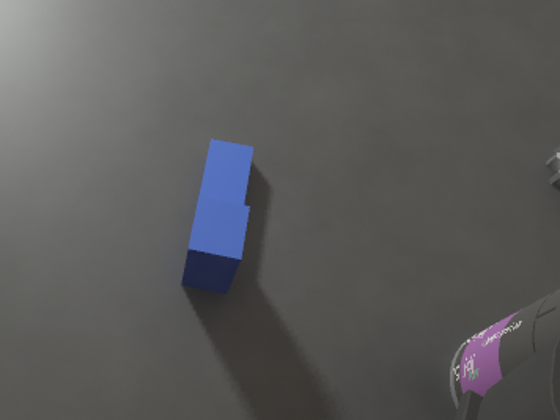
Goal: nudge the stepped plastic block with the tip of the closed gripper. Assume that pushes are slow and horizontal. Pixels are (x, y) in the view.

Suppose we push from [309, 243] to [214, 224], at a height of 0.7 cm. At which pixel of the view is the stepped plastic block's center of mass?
[216, 226]

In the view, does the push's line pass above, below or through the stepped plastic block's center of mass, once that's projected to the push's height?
Above it

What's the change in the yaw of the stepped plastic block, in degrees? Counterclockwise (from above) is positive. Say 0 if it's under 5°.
29
